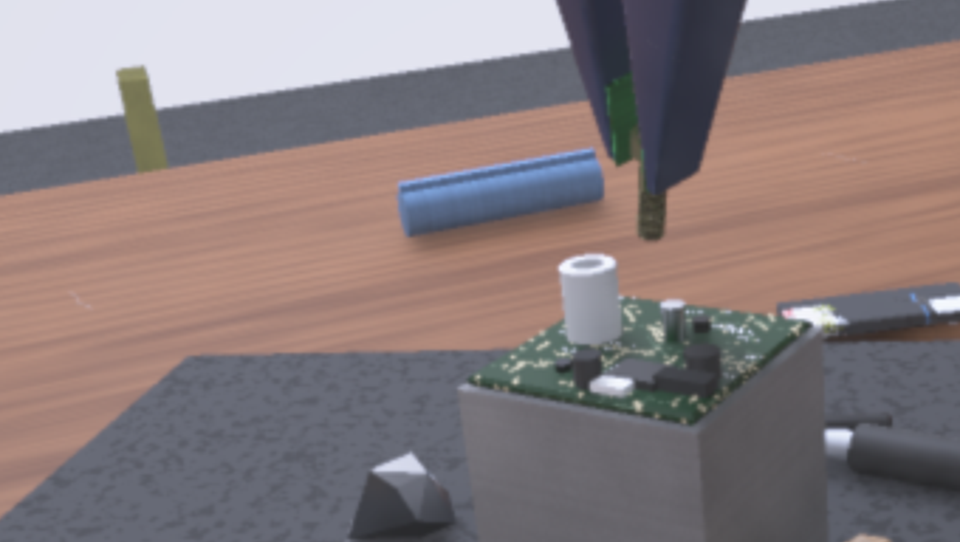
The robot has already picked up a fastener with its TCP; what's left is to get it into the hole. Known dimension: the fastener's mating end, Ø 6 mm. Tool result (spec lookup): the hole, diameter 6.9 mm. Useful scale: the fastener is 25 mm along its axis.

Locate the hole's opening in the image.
[587, 263]
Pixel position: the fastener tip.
[650, 233]
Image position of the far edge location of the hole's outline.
[587, 258]
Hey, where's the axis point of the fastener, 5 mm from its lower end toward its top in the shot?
[651, 214]
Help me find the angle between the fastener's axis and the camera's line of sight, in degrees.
51.7
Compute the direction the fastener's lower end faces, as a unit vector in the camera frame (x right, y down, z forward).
[0.00, 0.72, 0.70]
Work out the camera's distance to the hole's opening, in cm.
27.4 cm
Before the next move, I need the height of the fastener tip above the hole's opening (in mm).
2
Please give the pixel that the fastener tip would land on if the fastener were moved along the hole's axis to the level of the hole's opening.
[651, 244]
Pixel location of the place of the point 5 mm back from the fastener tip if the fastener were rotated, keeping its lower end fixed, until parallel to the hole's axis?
[649, 210]
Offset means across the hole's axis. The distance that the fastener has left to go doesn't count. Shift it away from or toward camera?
Toward
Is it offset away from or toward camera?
Away
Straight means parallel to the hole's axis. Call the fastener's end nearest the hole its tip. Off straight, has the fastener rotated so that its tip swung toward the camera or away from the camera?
Away from the camera
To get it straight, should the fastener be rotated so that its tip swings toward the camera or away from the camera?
Toward the camera
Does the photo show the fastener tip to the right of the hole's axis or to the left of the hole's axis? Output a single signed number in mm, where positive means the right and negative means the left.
13
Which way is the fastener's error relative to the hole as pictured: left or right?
Right
